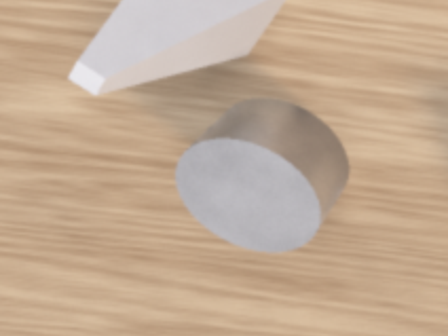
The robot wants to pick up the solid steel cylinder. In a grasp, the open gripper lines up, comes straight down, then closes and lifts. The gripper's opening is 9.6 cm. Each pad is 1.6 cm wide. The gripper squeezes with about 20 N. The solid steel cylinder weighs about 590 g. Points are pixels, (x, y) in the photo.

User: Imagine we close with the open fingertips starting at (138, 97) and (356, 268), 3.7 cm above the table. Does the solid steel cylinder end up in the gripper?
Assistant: No
